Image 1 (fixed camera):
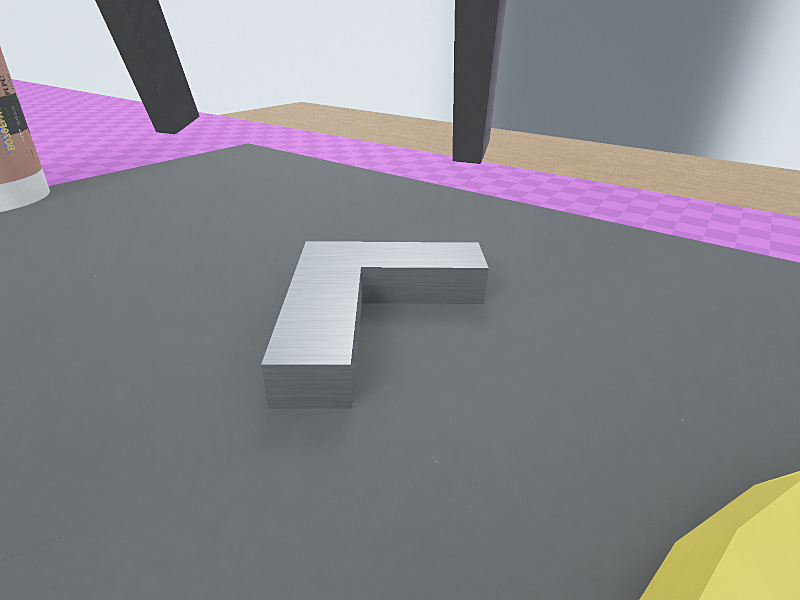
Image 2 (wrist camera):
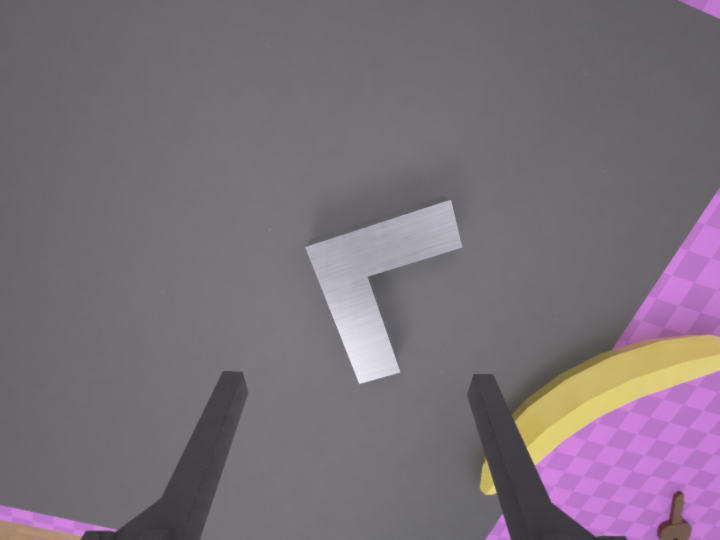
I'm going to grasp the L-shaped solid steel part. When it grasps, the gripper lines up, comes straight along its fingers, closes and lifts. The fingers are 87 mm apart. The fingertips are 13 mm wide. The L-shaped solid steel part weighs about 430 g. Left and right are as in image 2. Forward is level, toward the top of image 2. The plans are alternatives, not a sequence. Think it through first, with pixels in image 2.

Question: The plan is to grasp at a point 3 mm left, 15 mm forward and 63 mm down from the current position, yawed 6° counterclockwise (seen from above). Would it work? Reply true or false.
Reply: Open fingertips: [276, 293] and [432, 281]
Their height above the table: 7 mm
Way in: clear.
The fingers overlap it by 12 mm from their tips.
Width at the pads: 28 mm
Once gripped, the pads press on it head-on.
Weight: about 430 g
Center of mass: [373, 282]
The pads can hold that.
Answer: true

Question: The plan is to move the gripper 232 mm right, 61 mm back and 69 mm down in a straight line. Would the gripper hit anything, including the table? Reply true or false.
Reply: Path of the gripper's tip: [357, 383] to [718, 393]
Height above the table: 70 mm to 1 mm
After 178 mm, a finger hits the banana at [567, 397].
Answer: true

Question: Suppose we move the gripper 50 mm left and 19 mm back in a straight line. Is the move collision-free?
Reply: Path of the gripper's tip: [357, 383] to [236, 423]
Height above the table: 70 mm to 70 mm
Nothing is in the way.
Answer: Yes
